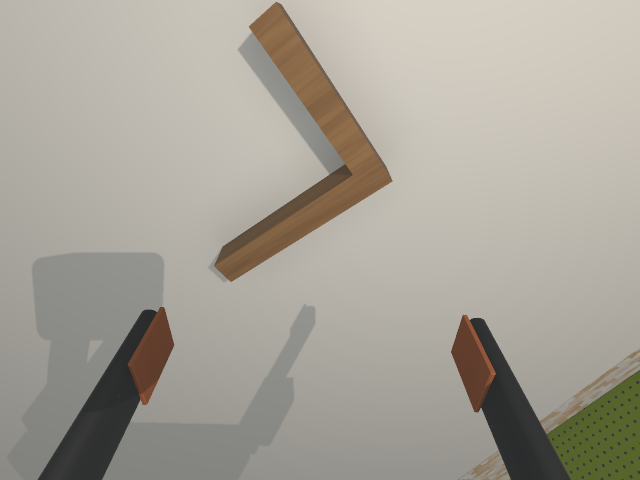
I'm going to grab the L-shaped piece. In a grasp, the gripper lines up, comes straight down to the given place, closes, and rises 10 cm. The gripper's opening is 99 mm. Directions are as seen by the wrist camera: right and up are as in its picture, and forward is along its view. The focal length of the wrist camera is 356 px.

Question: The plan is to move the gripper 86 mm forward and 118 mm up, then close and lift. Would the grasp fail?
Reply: No
